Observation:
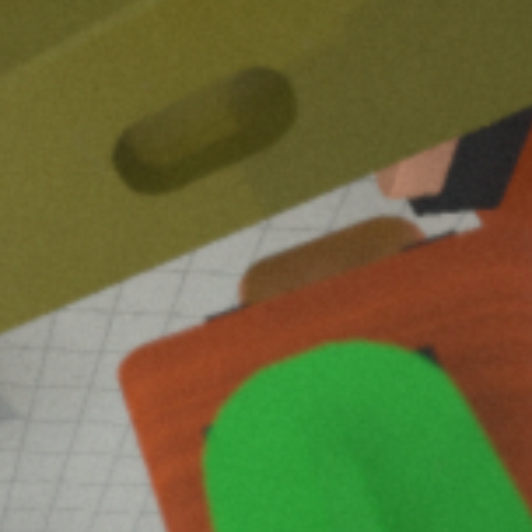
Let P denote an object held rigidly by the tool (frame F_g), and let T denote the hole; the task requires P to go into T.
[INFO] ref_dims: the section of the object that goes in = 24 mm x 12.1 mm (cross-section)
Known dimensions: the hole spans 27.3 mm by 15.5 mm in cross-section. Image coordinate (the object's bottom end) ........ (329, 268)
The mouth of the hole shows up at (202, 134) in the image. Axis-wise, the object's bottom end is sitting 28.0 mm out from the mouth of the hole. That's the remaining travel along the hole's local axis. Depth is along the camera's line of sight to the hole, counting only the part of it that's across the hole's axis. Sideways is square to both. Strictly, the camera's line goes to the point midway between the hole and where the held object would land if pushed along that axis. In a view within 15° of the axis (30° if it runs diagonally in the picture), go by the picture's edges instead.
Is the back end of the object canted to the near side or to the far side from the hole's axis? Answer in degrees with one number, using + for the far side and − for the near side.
-5
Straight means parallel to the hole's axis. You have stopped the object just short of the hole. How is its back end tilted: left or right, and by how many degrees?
Left, 7°
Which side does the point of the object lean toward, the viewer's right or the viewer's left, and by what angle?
The viewer's right, 7°
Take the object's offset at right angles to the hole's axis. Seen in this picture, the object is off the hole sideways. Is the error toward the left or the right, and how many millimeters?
Toward the right, 10 mm
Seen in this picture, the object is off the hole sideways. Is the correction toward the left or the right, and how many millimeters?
Toward the left, 10 mm
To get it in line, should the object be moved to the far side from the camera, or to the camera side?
To the camera side, 8 mm.
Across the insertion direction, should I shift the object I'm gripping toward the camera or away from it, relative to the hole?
I should shift it toward the camera.
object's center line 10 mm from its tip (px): (339, 318)
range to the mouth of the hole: 16.7 cm
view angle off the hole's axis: 38°
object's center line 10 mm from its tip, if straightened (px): (351, 320)
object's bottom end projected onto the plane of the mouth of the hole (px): (279, 145)
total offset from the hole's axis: 12 mm
